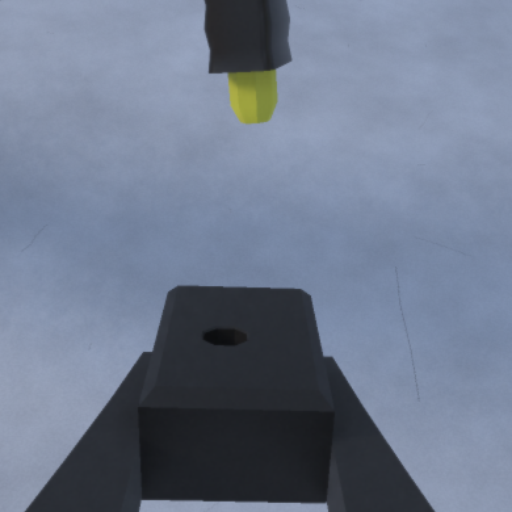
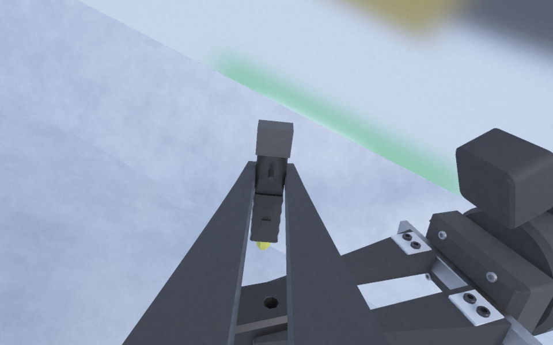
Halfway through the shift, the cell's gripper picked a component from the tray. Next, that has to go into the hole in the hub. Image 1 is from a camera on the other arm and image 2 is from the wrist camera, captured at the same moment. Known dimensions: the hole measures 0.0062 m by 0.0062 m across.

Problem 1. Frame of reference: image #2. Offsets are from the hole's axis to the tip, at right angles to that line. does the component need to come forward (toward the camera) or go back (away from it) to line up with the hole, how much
forward, 2 mm
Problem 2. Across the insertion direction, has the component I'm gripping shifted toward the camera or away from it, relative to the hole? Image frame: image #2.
It has shifted away from the camera.
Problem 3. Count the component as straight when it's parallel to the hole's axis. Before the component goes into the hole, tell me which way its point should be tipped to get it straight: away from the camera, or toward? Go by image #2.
Toward
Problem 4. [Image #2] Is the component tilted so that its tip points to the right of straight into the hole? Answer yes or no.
no
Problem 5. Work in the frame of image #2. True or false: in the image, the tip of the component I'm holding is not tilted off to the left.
False
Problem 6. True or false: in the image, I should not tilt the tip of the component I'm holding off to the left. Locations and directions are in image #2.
True
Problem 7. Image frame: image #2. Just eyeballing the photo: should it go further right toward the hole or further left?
It should go further right.
